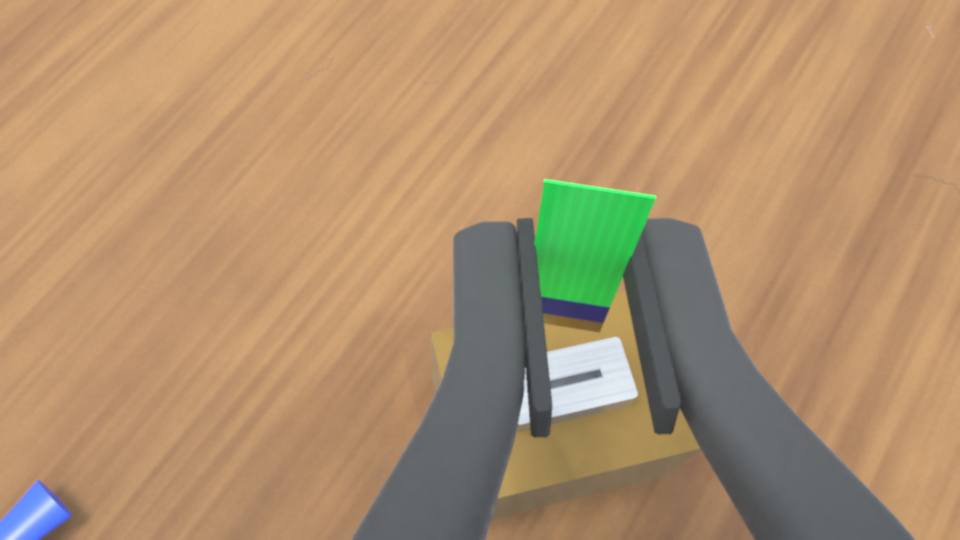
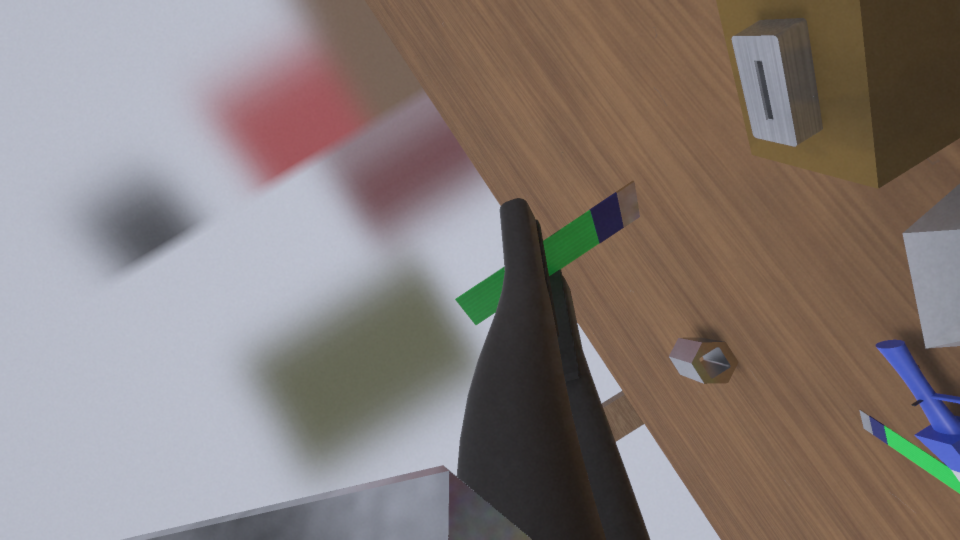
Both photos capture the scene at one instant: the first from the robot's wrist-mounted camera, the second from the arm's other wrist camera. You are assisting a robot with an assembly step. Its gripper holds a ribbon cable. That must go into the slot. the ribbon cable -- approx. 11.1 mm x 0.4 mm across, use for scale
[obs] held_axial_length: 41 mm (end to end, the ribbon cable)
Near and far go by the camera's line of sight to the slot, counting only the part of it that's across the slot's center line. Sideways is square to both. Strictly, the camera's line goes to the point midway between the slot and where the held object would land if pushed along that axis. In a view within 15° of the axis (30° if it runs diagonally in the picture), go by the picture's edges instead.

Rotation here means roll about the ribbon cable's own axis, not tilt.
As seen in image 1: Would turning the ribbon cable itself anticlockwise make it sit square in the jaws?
Yes
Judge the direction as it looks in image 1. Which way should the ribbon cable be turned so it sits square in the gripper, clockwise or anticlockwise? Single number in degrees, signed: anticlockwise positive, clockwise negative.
+11.0
